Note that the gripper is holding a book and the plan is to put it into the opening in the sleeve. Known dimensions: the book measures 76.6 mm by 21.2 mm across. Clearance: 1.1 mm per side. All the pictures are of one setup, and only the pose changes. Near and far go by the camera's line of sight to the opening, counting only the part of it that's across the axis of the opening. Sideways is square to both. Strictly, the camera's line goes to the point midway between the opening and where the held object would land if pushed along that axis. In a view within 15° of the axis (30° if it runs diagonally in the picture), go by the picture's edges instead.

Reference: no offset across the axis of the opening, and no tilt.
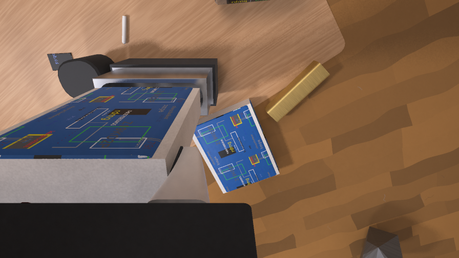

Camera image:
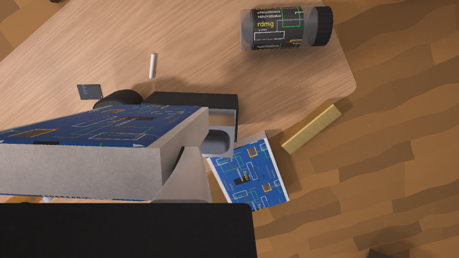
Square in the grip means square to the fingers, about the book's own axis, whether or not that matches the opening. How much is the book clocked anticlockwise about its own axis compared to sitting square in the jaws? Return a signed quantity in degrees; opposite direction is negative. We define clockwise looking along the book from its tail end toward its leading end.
0
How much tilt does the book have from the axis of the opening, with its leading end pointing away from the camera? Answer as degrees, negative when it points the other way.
7
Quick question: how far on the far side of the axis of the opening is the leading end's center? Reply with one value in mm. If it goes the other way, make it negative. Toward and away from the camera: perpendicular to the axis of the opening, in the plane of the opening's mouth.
-12.7
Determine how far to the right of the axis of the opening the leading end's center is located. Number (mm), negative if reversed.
-25.4
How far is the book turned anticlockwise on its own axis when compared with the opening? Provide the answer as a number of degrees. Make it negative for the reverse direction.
2
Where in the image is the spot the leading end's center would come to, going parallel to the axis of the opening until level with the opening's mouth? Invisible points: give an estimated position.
[162, 114]
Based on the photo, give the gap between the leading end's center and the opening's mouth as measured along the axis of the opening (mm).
9.6

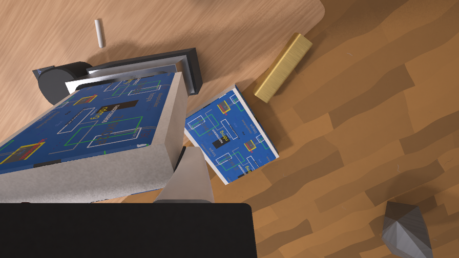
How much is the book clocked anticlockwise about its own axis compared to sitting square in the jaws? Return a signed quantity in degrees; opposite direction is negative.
8
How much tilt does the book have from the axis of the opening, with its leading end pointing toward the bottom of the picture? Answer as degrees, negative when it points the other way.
-4
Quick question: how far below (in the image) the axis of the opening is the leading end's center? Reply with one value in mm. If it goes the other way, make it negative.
-1.4
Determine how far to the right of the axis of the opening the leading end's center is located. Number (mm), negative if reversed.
8.7
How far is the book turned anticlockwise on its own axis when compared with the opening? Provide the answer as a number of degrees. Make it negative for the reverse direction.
0
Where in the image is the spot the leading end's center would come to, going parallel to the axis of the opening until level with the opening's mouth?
[136, 91]
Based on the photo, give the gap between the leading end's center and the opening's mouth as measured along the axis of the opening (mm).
7.7

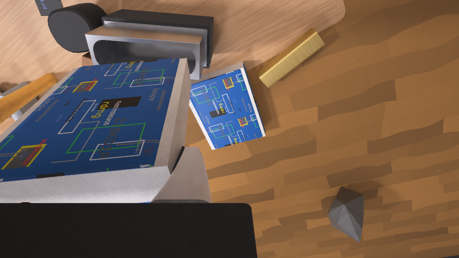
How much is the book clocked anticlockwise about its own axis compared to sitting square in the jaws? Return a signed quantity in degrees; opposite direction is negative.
4
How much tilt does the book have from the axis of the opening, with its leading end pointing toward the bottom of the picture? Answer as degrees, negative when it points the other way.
-3
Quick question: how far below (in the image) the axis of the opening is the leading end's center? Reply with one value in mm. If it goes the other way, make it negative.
3.6
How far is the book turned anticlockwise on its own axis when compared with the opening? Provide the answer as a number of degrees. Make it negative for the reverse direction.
8
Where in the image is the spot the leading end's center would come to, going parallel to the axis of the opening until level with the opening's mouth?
[146, 62]
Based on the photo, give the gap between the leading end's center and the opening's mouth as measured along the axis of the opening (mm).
26.6

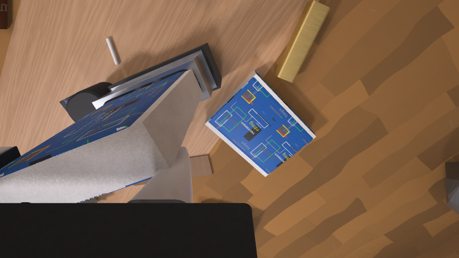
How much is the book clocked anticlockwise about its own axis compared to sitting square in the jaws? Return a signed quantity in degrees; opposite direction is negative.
22
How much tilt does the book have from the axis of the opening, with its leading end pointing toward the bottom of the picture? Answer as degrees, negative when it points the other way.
0
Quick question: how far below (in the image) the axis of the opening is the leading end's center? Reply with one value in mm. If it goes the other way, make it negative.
-0.1
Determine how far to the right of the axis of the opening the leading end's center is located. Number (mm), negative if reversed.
0.4
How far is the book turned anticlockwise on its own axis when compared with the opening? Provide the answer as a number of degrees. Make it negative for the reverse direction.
0
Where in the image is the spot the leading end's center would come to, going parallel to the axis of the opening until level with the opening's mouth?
[151, 99]
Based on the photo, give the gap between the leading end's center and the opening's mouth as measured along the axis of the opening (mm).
1.9

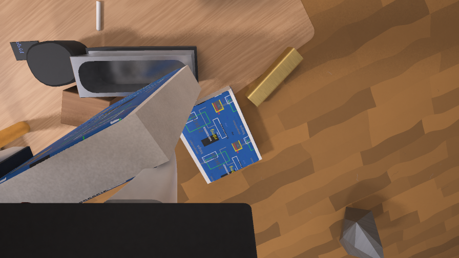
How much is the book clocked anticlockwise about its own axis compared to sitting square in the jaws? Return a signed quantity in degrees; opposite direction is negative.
27
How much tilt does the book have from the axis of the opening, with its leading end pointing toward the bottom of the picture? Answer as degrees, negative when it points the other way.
-3
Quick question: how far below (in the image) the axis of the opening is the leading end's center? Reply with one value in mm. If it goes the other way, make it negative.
16.3
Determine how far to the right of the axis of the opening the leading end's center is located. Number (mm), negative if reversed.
10.8
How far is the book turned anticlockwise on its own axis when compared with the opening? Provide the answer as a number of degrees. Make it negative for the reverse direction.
27
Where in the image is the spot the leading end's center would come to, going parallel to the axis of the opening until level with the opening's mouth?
[152, 97]
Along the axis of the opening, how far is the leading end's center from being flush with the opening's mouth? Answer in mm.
Can't tell exactly at this size: about 4 to 24 mm. A closer look would settle it.

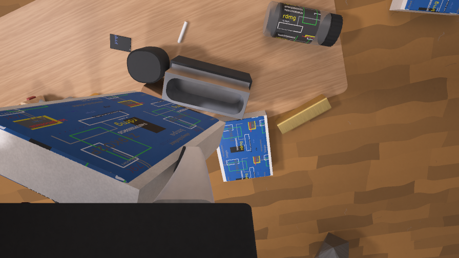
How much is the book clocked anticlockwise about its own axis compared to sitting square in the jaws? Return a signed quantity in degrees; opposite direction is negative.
-16
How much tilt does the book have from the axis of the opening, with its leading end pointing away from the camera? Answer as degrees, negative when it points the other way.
2
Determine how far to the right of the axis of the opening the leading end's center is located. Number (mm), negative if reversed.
-15.8
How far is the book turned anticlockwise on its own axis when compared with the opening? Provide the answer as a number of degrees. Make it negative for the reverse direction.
-1
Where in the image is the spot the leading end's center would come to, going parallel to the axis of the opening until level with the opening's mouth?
[188, 94]
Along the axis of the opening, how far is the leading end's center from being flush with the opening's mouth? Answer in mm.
Can't tell exactly at this size: about 55 to 79 mm. A closer look would settle it.

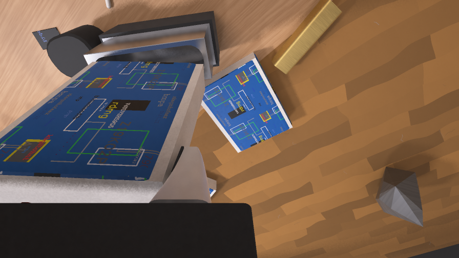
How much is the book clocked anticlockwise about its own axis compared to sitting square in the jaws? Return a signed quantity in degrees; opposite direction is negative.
0
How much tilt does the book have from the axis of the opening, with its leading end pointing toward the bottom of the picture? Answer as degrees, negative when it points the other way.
-3
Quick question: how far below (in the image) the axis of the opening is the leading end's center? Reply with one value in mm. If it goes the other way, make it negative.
3.2
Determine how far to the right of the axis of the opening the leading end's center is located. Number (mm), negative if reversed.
1.4
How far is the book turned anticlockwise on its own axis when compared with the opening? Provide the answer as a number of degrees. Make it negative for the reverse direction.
-7
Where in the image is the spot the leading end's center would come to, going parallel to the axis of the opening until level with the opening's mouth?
[152, 71]
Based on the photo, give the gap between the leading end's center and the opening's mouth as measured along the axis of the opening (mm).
8.1
